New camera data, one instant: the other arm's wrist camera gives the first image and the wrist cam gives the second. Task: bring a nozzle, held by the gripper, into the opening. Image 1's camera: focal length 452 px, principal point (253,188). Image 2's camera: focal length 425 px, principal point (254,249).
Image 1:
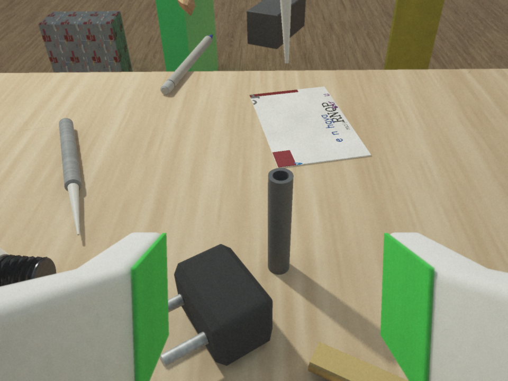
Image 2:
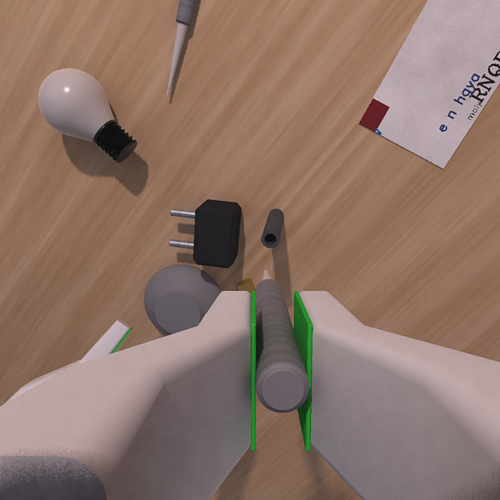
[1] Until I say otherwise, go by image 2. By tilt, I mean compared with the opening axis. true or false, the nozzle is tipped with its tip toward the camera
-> false

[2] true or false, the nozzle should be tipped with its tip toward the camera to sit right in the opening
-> true

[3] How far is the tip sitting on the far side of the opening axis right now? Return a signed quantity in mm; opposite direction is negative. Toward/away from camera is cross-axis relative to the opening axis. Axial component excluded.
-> 0.2

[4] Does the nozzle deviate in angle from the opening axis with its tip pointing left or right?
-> left

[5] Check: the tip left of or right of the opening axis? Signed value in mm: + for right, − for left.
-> 1.1
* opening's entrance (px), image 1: (280,175)
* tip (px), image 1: (286,62)
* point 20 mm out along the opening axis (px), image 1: (281,128)
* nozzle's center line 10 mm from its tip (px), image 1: (286,28)
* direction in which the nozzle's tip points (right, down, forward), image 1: [0.05, 0.89, 0.46]
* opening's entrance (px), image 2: (270,239)
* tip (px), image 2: (265,270)
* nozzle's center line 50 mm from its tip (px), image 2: (270,301)
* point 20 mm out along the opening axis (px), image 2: (267,252)
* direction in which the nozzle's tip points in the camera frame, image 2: [0.00, -0.12, 0.99]
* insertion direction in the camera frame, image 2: [0.10, -0.31, 0.95]
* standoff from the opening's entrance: 42.8 mm
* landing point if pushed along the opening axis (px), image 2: (272,240)
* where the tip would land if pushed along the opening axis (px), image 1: (283,174)

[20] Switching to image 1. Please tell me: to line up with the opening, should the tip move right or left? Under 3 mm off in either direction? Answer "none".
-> none

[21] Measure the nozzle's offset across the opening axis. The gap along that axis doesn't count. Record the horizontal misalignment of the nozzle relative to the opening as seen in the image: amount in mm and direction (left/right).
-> 1.1 mm right
